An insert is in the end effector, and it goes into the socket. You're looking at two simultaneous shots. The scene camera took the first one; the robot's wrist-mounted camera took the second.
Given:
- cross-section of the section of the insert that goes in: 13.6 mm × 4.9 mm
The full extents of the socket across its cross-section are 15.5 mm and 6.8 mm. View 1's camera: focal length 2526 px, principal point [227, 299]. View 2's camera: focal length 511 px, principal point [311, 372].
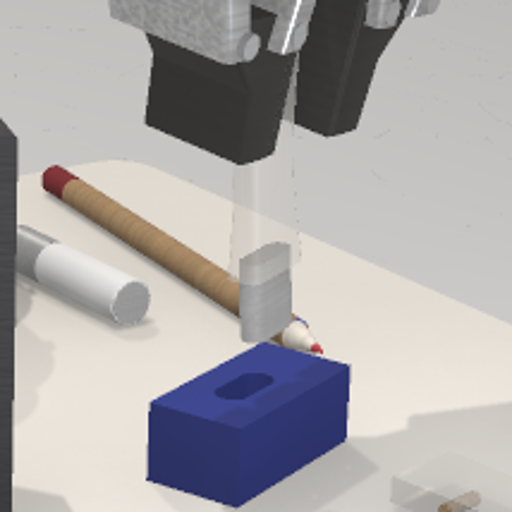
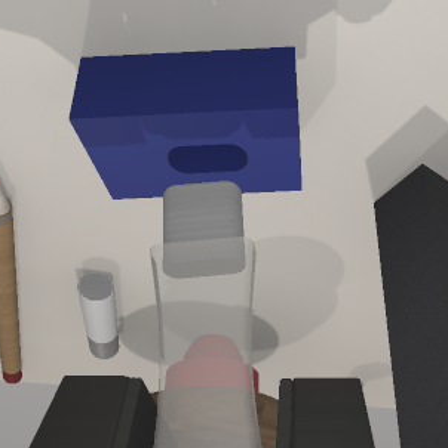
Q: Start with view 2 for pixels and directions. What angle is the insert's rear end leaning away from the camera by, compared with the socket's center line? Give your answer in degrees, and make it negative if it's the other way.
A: 1.6
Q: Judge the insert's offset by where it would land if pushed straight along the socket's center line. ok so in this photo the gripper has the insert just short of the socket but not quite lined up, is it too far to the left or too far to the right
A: too far to the left
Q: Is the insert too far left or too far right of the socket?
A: left
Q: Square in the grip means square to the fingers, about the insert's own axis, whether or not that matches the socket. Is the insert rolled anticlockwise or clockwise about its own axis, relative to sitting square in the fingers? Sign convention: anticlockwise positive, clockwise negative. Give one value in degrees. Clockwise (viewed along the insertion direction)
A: 0.4
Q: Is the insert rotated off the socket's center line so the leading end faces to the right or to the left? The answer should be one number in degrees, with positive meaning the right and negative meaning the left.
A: -3.5
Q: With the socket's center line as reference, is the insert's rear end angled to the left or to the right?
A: Right
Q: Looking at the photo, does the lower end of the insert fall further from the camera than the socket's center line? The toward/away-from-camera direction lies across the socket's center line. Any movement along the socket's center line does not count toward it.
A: No
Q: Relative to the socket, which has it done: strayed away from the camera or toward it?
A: toward
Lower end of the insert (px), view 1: [266, 331]
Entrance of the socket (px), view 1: [244, 386]
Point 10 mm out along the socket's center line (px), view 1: [246, 336]
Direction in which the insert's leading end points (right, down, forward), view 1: [0.02, 0.93, 0.36]
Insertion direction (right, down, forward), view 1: [-0.04, 0.94, 0.34]
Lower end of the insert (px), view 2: [202, 192]
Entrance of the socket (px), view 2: [207, 159]
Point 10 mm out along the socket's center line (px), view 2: [205, 200]
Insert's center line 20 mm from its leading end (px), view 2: [205, 292]
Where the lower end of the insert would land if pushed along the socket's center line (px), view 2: [205, 140]
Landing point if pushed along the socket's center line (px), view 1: [263, 392]
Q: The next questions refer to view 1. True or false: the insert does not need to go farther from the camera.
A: False
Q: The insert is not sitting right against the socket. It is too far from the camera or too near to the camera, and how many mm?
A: Too near to the camera, by 2.7 mm.
